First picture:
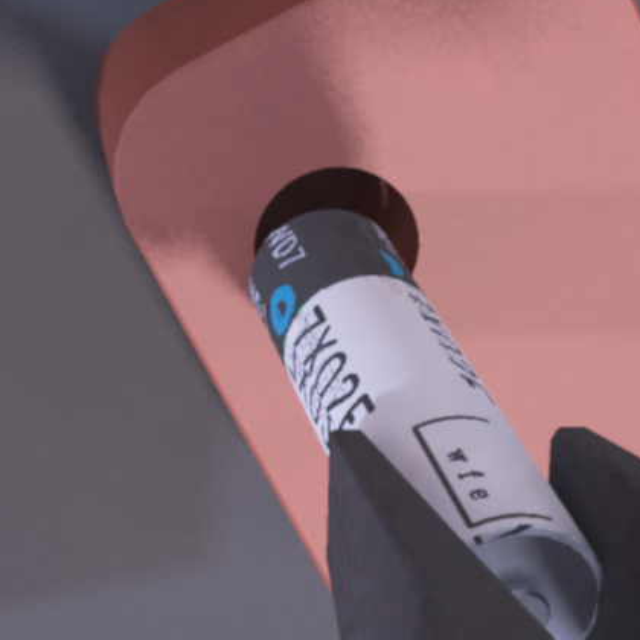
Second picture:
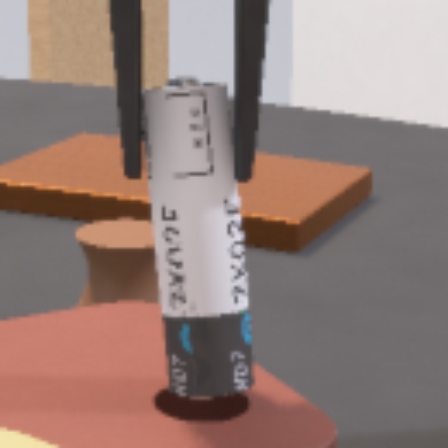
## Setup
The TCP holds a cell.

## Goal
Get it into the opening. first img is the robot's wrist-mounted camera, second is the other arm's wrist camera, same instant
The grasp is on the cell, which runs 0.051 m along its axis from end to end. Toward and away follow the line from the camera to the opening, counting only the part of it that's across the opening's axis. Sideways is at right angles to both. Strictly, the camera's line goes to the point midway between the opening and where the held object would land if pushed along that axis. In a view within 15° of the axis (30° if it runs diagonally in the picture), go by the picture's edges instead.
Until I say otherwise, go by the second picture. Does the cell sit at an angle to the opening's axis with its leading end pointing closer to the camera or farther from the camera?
closer
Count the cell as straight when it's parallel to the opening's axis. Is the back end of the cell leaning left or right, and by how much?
Left, 7°
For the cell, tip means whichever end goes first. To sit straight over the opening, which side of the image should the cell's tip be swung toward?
Left
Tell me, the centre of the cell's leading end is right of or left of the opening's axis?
right
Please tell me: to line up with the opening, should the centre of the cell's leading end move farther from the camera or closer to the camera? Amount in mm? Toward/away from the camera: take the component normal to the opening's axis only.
2.3 mm closer
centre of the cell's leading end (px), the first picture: (321, 273)
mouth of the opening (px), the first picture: (336, 246)
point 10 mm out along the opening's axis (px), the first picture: (356, 278)
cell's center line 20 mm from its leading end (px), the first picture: (384, 384)
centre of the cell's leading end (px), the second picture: (212, 388)
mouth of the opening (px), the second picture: (201, 401)
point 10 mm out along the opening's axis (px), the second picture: (203, 345)
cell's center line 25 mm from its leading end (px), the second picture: (198, 239)
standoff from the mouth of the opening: 1.6 mm
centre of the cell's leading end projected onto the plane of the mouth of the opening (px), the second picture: (211, 396)
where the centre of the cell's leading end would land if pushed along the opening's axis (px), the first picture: (318, 268)
